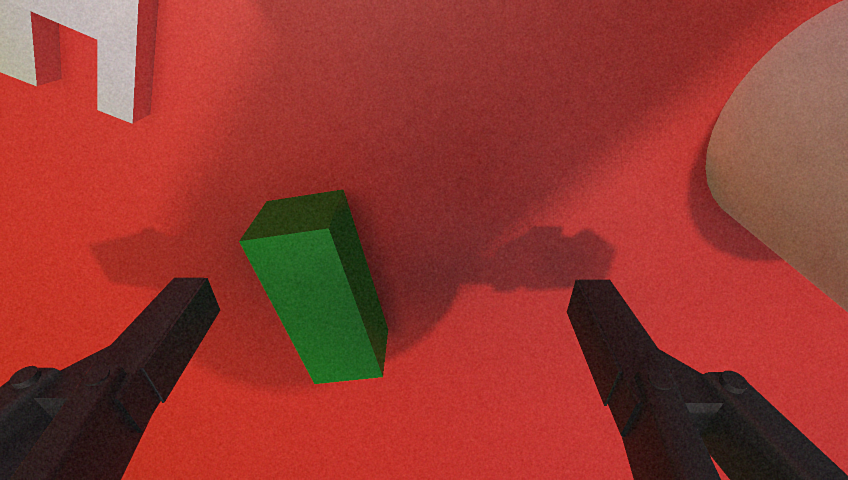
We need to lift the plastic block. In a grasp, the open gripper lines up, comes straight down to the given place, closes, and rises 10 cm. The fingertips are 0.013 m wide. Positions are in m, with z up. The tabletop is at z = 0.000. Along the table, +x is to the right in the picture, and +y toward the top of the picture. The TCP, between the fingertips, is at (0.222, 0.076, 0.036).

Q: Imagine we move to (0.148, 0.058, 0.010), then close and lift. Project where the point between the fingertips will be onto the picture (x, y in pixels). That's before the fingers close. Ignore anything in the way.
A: (199, 282)

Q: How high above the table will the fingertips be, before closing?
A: 0.010 m

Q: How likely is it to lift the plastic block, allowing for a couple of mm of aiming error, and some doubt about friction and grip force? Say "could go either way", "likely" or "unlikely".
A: unlikely
